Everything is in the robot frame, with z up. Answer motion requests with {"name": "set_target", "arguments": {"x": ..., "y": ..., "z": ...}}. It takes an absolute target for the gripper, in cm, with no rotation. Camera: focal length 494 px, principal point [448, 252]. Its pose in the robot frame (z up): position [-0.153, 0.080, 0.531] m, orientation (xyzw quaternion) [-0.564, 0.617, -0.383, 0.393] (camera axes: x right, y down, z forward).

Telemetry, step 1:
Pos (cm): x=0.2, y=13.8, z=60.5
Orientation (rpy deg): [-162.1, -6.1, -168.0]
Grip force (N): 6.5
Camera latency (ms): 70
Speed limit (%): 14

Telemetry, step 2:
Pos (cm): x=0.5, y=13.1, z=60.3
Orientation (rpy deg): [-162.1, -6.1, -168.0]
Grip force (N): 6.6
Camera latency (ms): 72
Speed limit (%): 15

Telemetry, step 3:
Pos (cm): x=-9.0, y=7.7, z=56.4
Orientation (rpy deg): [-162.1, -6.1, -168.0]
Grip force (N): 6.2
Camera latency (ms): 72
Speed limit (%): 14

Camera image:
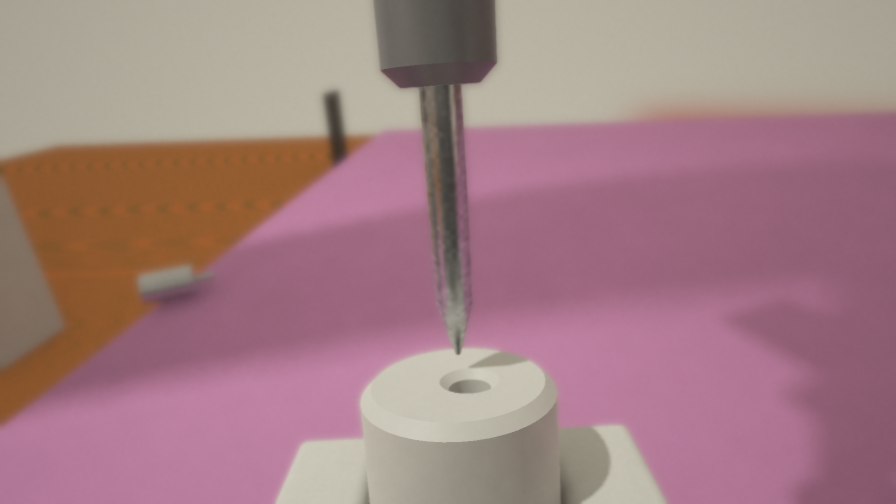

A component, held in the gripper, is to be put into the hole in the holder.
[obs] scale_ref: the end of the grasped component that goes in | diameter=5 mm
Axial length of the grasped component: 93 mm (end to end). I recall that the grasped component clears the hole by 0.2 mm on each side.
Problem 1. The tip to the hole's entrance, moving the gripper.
{"name": "set_target", "arguments": {"x": -9.4, "y": 7.6, "z": 56.2}}
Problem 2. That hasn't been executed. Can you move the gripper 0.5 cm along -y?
{"name": "set_target", "arguments": {"x": -9.0, "y": 7.2, "z": 56.4}}
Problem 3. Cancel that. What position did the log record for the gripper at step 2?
x=0.5, y=13.1, z=60.3
